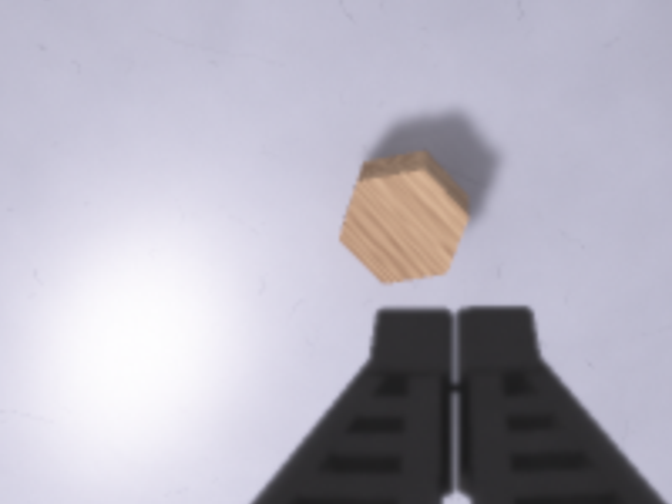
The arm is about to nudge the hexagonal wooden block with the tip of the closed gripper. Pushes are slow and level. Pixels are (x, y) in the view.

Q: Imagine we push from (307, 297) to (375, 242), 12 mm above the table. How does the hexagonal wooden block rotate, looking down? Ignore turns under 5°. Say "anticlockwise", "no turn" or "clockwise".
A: no turn
